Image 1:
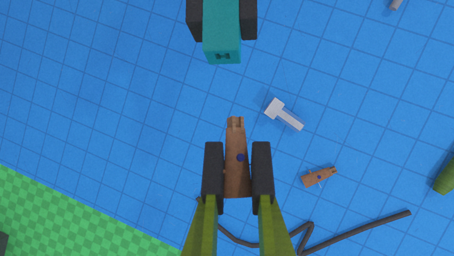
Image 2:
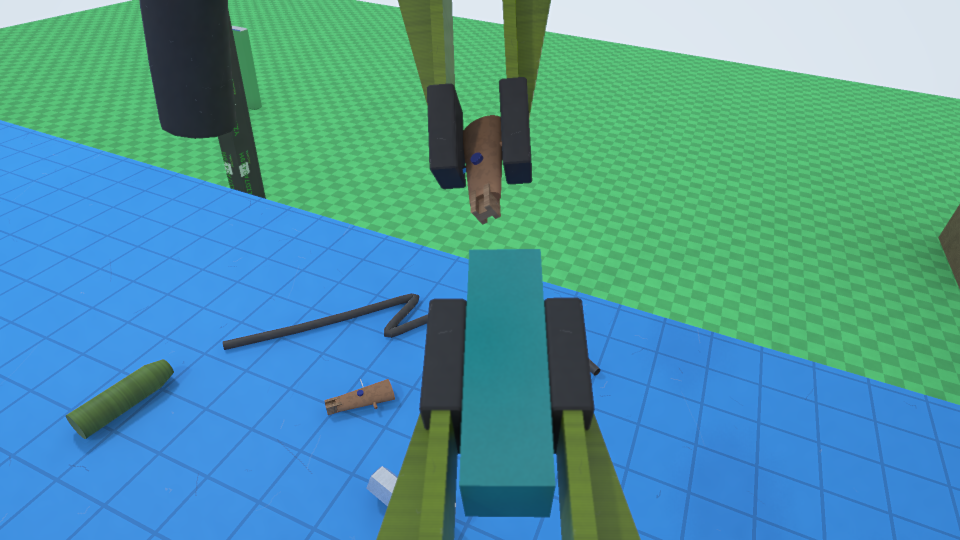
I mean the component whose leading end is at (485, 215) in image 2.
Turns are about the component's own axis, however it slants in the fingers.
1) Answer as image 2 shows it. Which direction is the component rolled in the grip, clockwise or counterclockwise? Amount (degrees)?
counterclockwise, 26 deg
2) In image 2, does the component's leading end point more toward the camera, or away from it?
toward
